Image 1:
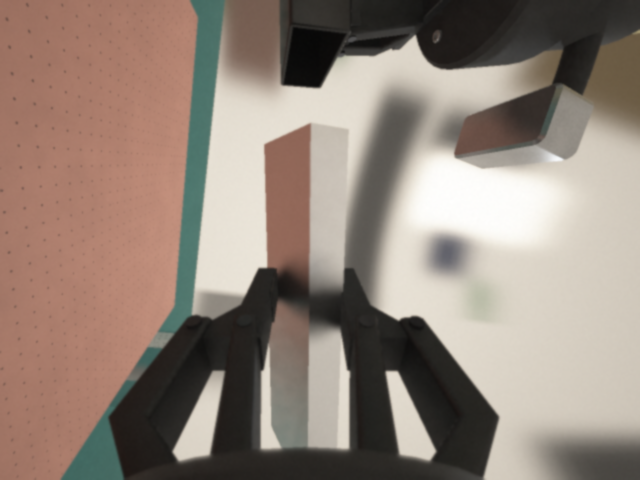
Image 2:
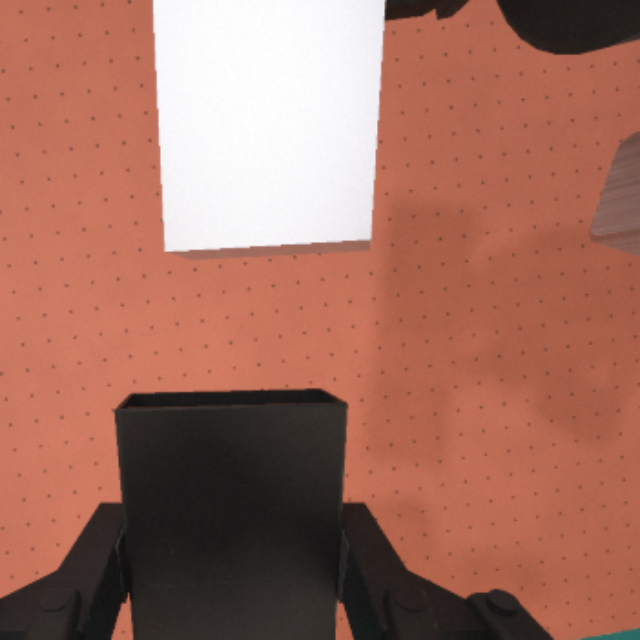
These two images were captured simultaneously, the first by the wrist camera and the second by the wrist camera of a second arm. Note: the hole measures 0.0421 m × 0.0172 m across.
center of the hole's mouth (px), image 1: (308, 64)
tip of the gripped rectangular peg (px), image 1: (300, 137)
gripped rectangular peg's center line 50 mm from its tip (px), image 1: (300, 265)
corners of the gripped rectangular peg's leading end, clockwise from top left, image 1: (263, 144), (310, 122), (348, 129), (293, 147)
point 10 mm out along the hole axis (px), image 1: (308, 92)
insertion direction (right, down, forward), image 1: [0.01, -0.98, -0.19]
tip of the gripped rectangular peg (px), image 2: (269, 251)
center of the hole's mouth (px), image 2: (230, 397)
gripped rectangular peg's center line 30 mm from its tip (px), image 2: (270, 76)
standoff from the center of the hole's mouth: 28.9 mm
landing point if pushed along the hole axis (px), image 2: (268, 393)
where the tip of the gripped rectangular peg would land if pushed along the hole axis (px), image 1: (300, 50)
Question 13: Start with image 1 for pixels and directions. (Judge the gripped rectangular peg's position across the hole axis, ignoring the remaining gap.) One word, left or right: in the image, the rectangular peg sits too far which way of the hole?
left
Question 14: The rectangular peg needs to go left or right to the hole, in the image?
Right
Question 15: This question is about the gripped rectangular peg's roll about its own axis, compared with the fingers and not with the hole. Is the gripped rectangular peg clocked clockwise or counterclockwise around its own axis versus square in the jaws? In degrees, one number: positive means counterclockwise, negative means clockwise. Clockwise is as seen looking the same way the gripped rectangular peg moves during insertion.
-30
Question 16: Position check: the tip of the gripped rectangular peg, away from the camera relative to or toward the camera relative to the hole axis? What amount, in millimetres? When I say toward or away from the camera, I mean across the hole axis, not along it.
toward, 9.2 mm
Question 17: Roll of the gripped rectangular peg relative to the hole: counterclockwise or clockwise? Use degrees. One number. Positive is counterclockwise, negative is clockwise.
-21
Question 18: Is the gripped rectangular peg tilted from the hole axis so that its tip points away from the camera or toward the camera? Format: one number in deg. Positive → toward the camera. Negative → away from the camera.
0
